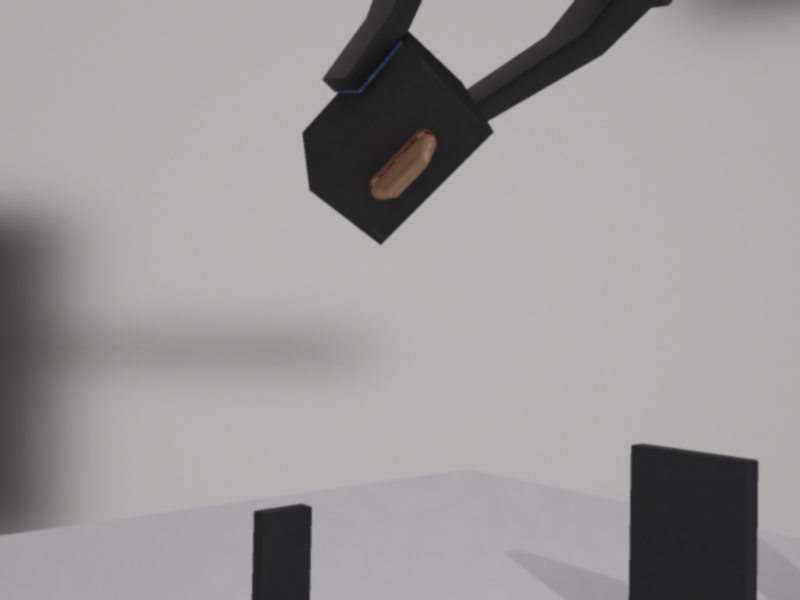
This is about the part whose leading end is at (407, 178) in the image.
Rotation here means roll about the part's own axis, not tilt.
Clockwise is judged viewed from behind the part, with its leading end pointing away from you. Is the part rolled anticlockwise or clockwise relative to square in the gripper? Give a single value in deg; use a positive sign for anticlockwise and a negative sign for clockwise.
-4
